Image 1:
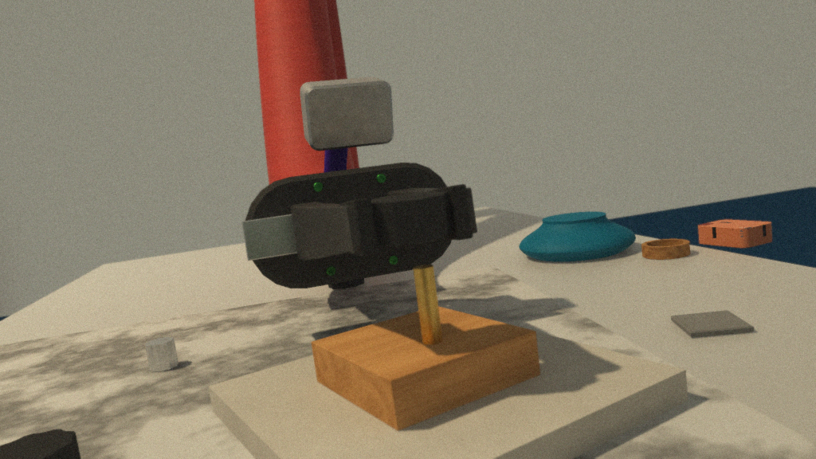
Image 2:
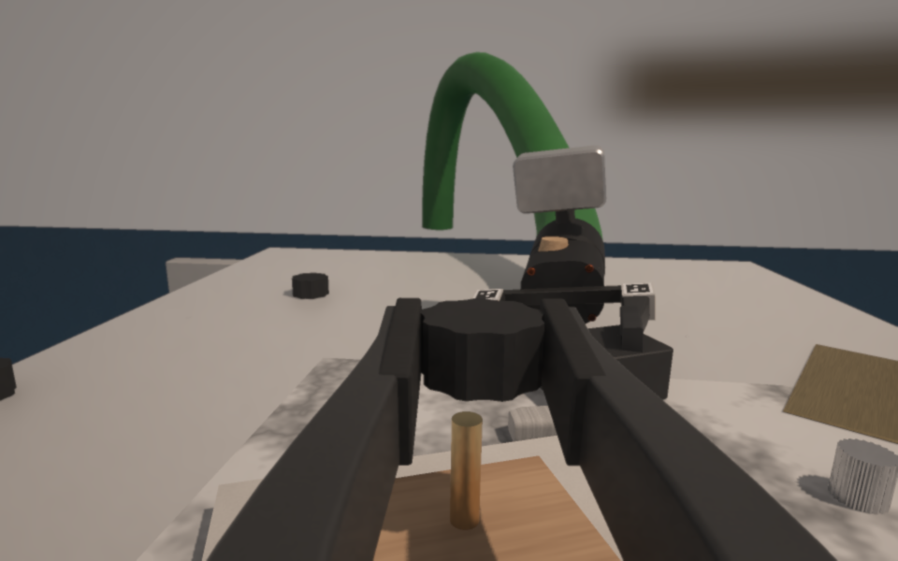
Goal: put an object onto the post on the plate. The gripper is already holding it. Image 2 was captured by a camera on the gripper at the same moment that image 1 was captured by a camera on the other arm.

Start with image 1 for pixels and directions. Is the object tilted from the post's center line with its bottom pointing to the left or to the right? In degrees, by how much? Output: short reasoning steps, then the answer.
Bottom at (411, 238)
10 mm back along its center line: (408, 211)
If it were straight, that would be at (408, 211)
The difference has a component of 0.3 px to the right
At about 2.74 px/mm, that's 0.3 / 2.74 = 0.1 mm
Its back end leans asin(0.1 / 10) = 1° that way, so its bottom points to the left
Answer: 1° left
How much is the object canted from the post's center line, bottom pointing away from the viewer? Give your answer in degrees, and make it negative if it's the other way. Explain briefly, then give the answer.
If it were straight, the object would be seen about 82° from end-on
It's seen about 81° from end-on
Its back end leans 82 - 81 = 1° toward the viewer, so its bottom points away from the viewer
Answer: 1
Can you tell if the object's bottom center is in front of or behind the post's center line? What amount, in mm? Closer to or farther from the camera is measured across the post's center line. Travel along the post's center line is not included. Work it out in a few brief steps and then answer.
Image 1: bottom at (411, 238), post at (423, 266)
Image 2: bottom at (481, 375), post at (467, 418)
Let g be the gap along the axis, d the offset away from image 1's camera, and s the offset to the right in image 1
s ≈ -2.9 mm
In image 1 it looks 10.8 mm out along the axis: 0.98 g + 0.18 d = 10.8
In image 2 it looks 10.2 mm out along the axis: 0.88 g - 0.47 d + 0.11 s = 10.2
Solving: g = 11.3 mm, d = -1.3 mm
Answer: 1.3 mm in front
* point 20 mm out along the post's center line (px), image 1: (416, 213)
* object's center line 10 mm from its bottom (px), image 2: (482, 336)
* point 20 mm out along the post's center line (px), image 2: (468, 342)
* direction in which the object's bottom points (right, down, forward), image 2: [-0.01, 0.97, 0.22]
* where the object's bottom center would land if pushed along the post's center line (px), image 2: (479, 417)
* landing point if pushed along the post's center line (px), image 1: (415, 268)
